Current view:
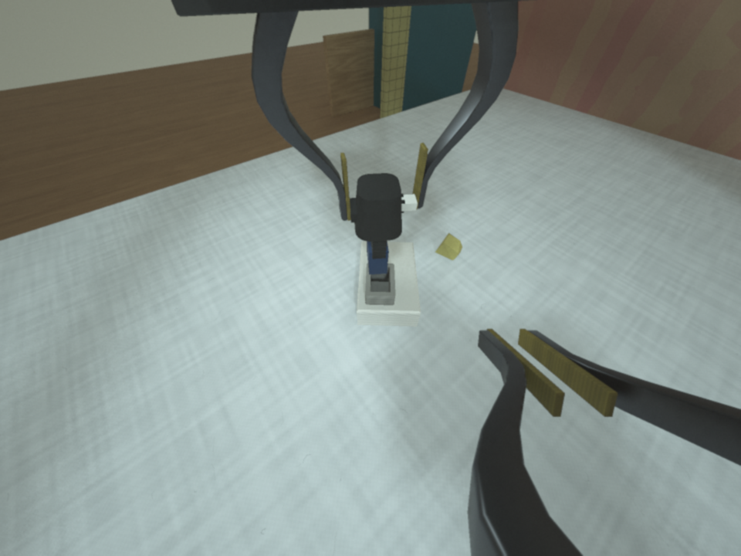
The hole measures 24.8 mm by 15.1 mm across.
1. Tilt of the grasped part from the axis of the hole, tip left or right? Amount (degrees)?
0.1 deg right
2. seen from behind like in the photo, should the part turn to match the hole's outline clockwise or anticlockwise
clockwise
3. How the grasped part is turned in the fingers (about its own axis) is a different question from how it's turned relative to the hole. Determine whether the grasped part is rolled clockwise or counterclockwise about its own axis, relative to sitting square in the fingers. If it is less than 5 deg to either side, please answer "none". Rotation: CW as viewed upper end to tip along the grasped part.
clockwise
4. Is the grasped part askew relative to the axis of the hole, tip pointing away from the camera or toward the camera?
away
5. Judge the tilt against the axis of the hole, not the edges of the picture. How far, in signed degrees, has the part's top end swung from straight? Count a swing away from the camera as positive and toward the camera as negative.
-2.8°
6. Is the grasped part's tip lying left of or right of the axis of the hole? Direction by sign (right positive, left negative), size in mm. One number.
-3.5
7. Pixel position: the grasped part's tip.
(376, 262)
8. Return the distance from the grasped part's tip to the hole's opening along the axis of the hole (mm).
21.8
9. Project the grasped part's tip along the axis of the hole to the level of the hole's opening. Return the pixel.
(375, 281)
